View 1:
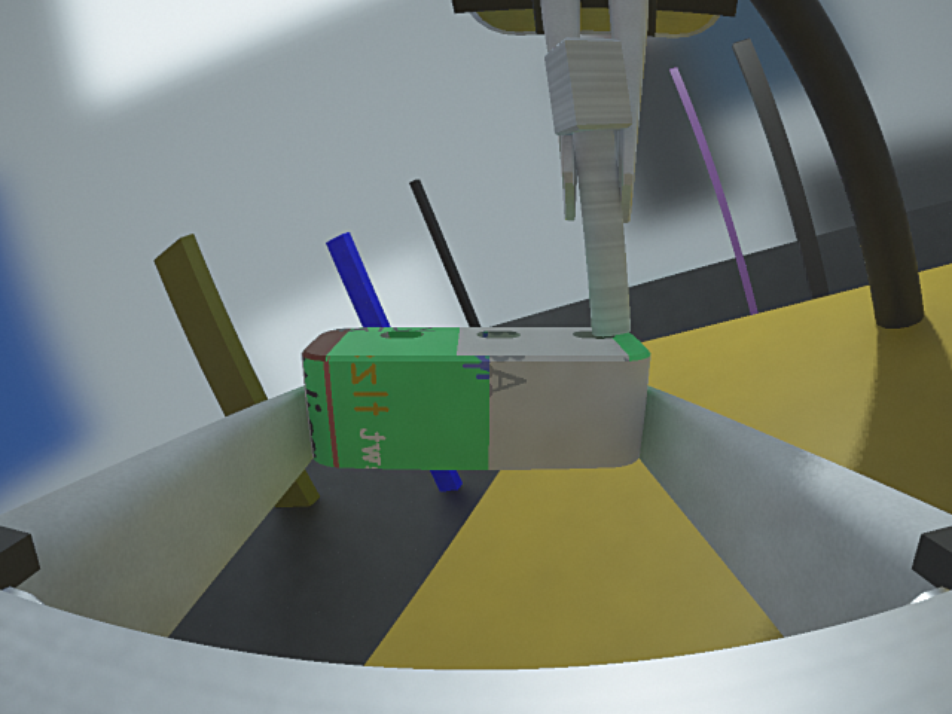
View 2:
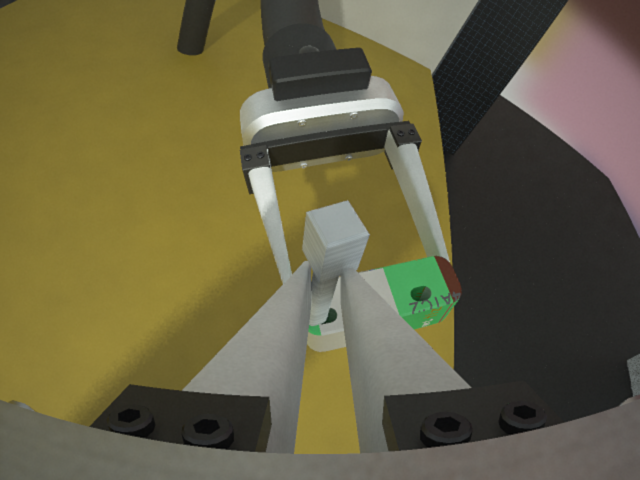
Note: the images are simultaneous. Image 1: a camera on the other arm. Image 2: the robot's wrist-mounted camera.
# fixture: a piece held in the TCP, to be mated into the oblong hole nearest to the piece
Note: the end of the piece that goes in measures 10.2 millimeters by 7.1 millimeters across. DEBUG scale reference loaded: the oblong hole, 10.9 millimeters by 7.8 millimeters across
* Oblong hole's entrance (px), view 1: [593, 334]
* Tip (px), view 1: [611, 331]
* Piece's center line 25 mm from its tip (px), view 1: [603, 232]
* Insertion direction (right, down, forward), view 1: [0.00, 0.96, 0.28]
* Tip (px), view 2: [316, 317]
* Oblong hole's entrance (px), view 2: [325, 315]
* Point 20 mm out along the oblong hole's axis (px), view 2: [325, 297]
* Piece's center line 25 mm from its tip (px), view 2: [321, 293]
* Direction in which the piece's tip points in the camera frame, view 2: [-0.10, 0.58, 0.81]
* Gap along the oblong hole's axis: 0.8 mm
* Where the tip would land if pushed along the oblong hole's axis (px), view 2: [316, 318]
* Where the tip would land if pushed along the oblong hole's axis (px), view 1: [611, 334]
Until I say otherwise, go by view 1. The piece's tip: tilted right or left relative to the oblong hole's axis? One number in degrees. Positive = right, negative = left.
7.1
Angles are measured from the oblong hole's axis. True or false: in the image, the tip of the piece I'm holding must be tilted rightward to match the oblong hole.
False
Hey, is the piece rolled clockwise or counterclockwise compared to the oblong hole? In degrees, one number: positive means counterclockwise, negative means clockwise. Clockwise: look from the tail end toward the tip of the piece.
11.9
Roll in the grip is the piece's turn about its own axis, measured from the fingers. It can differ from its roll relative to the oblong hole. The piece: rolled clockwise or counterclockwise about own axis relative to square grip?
Counterclockwise
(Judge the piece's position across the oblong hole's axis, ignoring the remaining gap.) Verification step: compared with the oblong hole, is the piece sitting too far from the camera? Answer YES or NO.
YES
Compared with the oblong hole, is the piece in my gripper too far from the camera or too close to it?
It's too far from the camera.
